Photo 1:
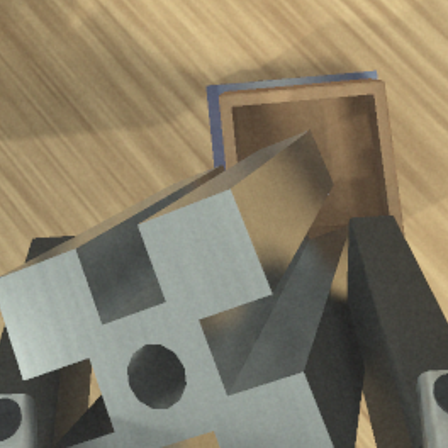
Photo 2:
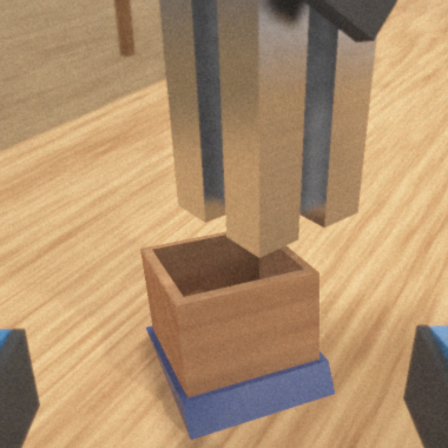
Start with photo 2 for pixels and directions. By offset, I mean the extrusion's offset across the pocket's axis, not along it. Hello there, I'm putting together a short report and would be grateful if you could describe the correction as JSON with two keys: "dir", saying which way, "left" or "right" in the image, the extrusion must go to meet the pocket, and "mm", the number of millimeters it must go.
{"dir": "left", "mm": 11}

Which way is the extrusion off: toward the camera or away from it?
Toward the camera, 6 mm.

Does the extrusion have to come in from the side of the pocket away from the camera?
No

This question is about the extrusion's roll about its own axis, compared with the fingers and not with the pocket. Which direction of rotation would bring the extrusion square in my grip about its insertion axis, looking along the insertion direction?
Clockwise

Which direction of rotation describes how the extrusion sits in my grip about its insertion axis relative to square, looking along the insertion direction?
Counterclockwise

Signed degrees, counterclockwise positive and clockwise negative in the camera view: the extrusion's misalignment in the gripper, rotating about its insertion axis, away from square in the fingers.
18.2°

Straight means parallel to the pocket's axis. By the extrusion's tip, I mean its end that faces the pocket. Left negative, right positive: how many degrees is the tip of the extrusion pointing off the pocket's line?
-2.3°

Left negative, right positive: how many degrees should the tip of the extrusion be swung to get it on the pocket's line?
2.3°

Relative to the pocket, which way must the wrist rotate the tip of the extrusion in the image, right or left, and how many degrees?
Right, 2.3 degrees

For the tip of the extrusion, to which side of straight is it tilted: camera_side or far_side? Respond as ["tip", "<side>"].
["tip", "far_side"]

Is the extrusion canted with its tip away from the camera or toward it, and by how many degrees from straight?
Tip away from the camera, 8.5°

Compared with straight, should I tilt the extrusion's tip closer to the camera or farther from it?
Closer to the camera.

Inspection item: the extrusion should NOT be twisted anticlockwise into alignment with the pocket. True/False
True

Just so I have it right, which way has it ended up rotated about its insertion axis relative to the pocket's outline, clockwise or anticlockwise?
Anticlockwise
